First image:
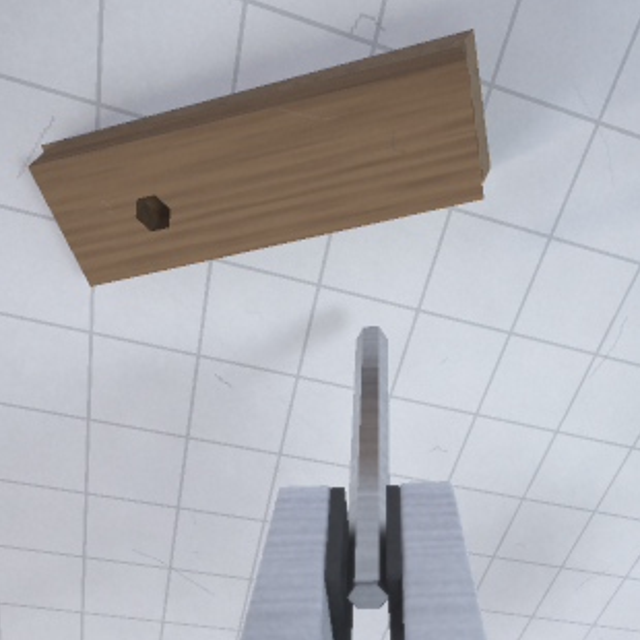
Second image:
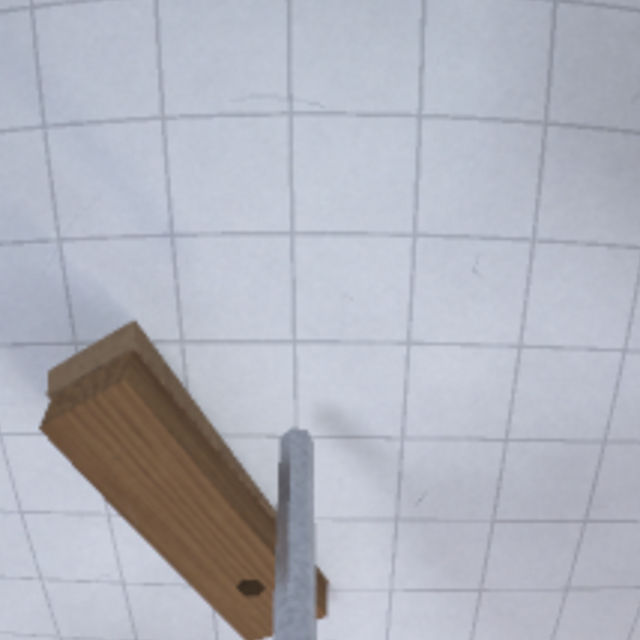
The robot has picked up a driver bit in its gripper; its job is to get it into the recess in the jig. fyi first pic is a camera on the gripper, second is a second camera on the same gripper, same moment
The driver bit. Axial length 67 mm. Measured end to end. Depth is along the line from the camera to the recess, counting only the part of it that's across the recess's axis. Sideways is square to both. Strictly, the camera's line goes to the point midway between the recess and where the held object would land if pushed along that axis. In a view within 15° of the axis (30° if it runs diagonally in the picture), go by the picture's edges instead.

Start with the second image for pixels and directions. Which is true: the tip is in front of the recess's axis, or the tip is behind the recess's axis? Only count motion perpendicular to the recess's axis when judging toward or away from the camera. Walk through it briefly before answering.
The second image: tip at (296, 439), recess at (250, 587)
The first image: tip at (371, 338), recess at (153, 213)
Let g be the gap along the axis, d the offset away from the second image's camera, and s the offset to the right in the second image
s ≈ 7.6 mm
In the second image it looks -26.3 mm out along the axis: 0.76 g + 0.65 d - 0.02 s = -26.3
In the first image it looks 42.6 mm across the axis (right is positive): -0.95 d + 0.31 s = 42.6
Solving: g = 1.8 mm, d = -42.4 mm
=> in front
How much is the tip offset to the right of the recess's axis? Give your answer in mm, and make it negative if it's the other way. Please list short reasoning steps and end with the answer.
Tip at (296, 439), recess at (250, 587)
Gap along the axis ≈ 2.0 mm
Pushed straight in, it lands at (296, 432)
Its miss has a component of 39.2 px to the right
Scale that way ≈ 5.12 px/mm
Offset = 39.2 / 5.12 = 7.7 mm
=> +7.7
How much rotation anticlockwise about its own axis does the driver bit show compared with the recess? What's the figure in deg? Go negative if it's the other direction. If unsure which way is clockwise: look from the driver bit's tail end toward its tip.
-10
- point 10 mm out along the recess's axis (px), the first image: (139, 236)
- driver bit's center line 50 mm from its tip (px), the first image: (369, 508)
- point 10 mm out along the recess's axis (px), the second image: (248, 624)
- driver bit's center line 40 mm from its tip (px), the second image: (294, 618)
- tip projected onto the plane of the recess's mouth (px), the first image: (371, 333)
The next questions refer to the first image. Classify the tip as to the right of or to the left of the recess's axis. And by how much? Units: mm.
right, 42.1 mm
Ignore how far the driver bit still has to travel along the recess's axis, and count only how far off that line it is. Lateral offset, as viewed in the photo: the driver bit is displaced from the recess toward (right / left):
Right
